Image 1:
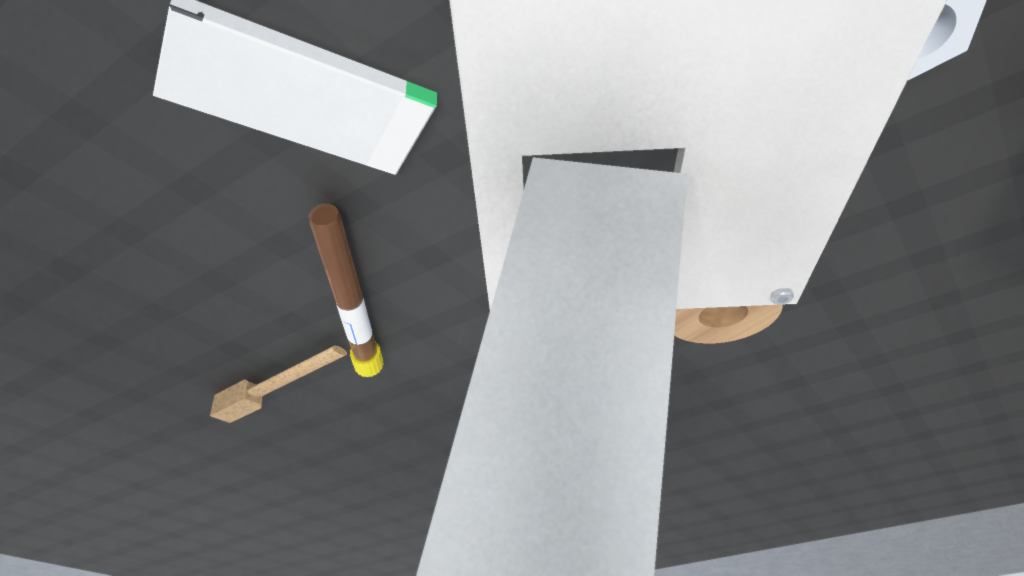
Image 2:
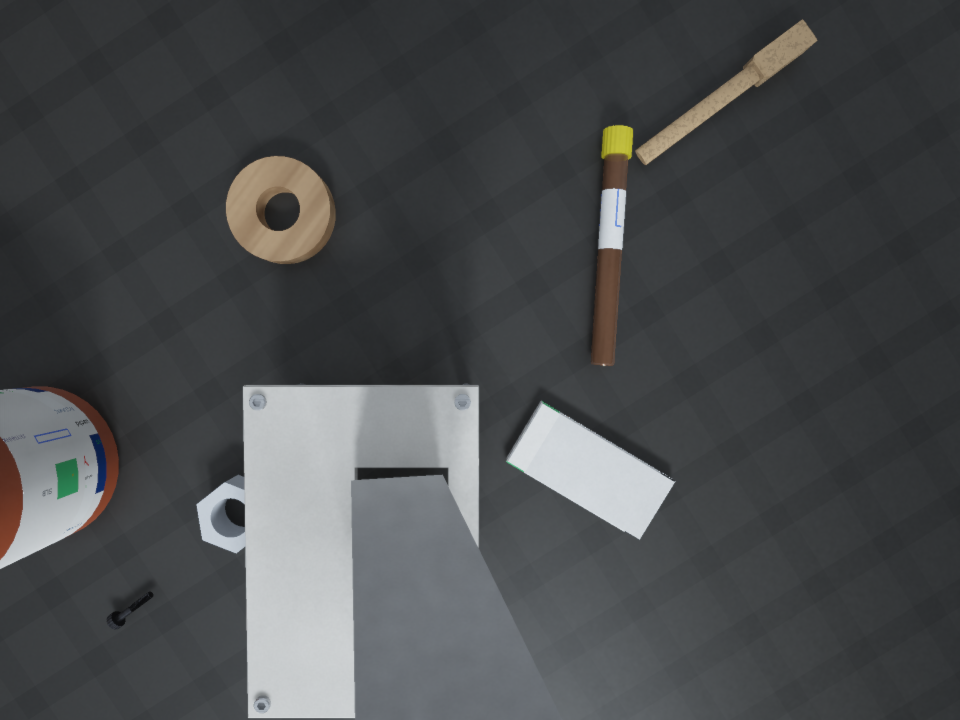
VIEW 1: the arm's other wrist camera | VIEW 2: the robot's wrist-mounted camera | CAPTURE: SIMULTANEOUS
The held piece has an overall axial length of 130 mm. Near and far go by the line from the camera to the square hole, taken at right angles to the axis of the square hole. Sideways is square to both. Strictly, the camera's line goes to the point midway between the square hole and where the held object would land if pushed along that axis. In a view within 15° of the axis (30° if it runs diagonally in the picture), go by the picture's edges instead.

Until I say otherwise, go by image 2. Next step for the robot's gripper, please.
Tilt the held piece's tail end 14° to the left, pivoting on its tip. Shift the held piece 1 mm toward the viewer. Then guide it straight in.
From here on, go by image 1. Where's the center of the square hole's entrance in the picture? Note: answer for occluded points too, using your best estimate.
(599, 204)
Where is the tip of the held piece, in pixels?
(604, 220)
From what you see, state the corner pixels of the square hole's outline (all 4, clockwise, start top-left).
(521, 155), (685, 147), (665, 246), (526, 253)
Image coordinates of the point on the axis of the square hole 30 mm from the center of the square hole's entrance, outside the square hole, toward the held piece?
(613, 322)
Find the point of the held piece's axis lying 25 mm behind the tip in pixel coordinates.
(588, 312)
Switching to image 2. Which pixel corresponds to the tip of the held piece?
(397, 520)
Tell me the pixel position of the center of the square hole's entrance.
(401, 514)
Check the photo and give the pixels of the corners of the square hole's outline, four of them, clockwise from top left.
(354, 467), (448, 467), (448, 560), (355, 560)
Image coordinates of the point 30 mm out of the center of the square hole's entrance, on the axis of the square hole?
(388, 545)
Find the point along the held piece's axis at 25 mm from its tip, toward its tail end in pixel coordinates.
(404, 554)
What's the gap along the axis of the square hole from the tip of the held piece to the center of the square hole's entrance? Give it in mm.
5 mm
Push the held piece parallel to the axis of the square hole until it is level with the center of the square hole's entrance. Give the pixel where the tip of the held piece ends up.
(399, 516)
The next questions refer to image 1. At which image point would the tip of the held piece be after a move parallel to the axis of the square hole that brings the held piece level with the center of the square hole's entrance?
(602, 202)
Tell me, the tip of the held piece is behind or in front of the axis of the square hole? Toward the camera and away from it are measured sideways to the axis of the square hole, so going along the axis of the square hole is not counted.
In front
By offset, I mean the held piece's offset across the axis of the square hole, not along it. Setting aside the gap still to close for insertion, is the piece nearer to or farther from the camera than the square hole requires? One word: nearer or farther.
nearer
